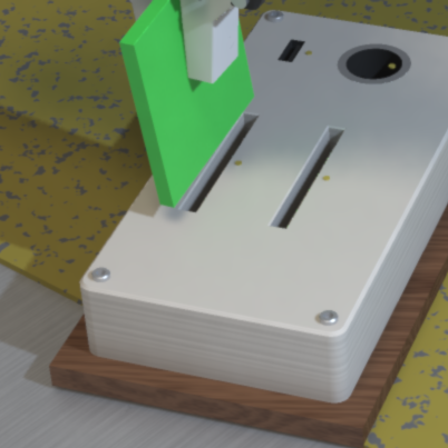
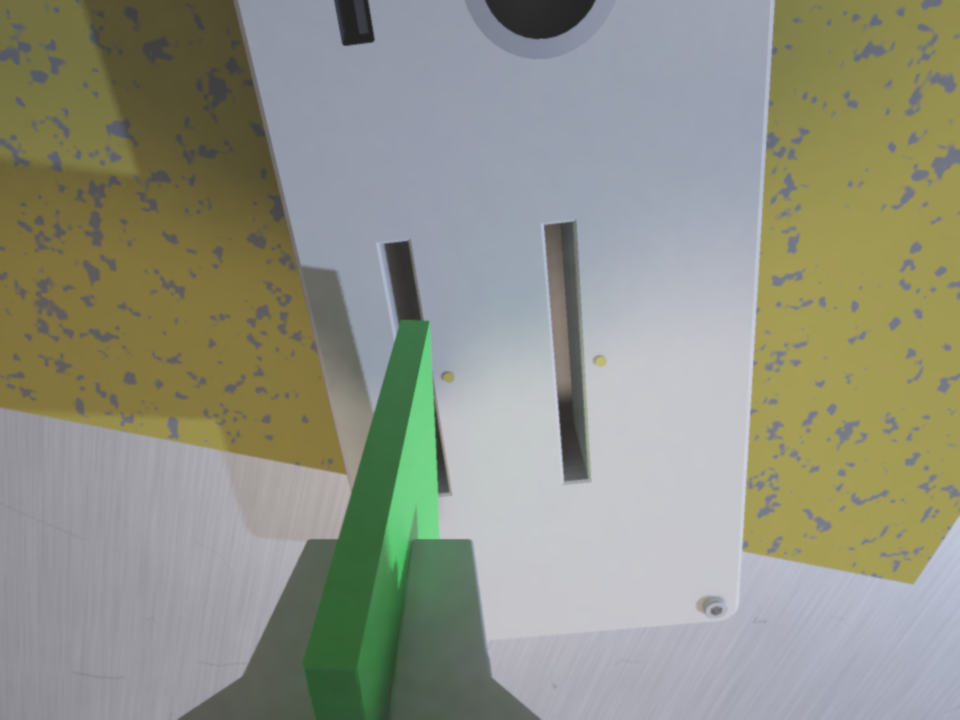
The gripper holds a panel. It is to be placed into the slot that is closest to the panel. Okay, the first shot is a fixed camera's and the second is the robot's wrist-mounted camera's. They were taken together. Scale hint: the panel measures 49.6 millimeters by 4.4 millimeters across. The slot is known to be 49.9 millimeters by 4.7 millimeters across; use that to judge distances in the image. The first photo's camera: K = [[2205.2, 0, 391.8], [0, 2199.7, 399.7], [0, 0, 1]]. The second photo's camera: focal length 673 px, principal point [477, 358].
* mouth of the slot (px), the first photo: [220, 160]
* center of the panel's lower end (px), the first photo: [208, 149]
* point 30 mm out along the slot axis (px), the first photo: [212, 71]
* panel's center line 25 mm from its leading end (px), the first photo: [192, 80]
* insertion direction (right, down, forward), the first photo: [0.02, 0.75, 0.66]
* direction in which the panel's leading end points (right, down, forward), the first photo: [0.11, 0.68, 0.73]
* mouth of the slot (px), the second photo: [417, 380]
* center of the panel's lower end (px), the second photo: [422, 447]
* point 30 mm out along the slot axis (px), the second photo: [399, 479]
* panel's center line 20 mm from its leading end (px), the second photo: [407, 537]
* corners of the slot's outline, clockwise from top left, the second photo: [379, 244], [408, 241], [449, 494], [425, 496]
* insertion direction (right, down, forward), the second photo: [0.00, -0.42, 0.91]
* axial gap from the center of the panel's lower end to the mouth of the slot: 9.3 mm
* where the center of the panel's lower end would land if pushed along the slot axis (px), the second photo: [426, 420]
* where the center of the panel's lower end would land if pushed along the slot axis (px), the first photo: [210, 176]
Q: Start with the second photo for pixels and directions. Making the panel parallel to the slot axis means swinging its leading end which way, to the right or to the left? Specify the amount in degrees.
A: 1° left
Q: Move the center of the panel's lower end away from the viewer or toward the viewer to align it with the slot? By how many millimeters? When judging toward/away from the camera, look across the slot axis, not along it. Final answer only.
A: 7.8 mm toward
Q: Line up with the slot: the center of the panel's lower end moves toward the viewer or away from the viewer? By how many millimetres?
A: 7.8 mm toward
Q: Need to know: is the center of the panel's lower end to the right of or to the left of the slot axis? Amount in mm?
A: 2.8 mm right
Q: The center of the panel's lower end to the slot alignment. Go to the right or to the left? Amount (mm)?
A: 2.8 mm left
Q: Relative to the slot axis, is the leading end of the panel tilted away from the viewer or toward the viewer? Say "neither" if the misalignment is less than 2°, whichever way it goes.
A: toward
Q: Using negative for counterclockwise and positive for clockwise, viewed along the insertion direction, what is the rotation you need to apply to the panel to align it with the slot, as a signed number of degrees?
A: -7°
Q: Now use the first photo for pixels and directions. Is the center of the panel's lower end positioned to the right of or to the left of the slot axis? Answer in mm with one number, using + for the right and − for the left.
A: -3.0
